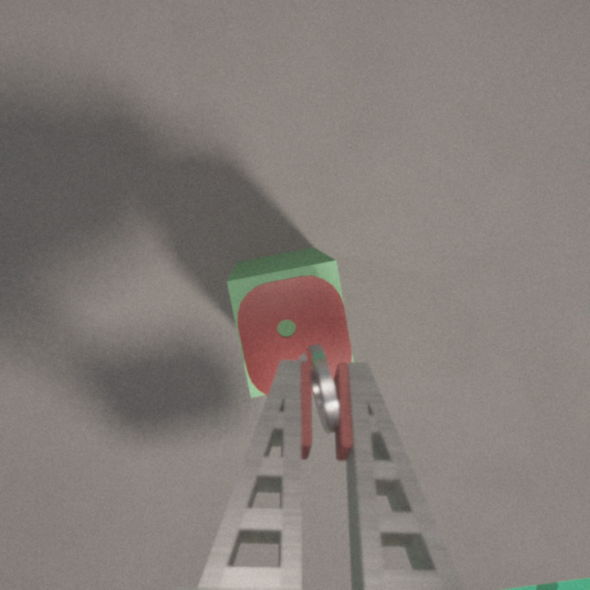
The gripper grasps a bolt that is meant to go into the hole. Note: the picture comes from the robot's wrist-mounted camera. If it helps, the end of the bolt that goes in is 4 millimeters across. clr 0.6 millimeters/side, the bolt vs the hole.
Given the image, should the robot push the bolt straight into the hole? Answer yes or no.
No. Tilt the bolt's tail end 3° to the left, pivoting on its tip. Shift the bolt 3.3 mm to the left and 1.9 mm toward the top of the picture. Then guide it straight in.
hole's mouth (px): (286, 328)
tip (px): (306, 360)
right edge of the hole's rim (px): (295, 328)
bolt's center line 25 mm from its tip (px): (325, 394)
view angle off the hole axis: 13°
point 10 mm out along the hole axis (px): (288, 337)

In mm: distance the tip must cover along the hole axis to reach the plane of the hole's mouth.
Hard to tell from nearly end-on: about 17 to 32 mm. A side view would settle it.
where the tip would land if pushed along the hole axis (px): (298, 335)
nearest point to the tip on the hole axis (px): (291, 353)
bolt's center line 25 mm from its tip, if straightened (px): (317, 398)
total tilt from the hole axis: 4°
